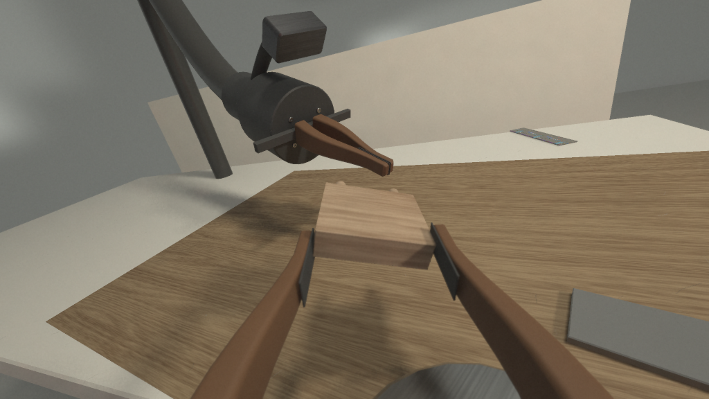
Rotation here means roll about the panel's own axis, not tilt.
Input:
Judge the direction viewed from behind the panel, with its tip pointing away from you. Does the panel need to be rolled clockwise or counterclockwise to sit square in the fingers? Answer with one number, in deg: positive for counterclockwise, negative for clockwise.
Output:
12
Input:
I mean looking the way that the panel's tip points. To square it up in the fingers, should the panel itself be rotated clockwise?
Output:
no
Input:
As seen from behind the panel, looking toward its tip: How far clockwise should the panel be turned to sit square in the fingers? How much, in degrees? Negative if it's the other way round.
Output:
-12
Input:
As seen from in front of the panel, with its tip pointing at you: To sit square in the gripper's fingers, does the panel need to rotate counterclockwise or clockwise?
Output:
clockwise
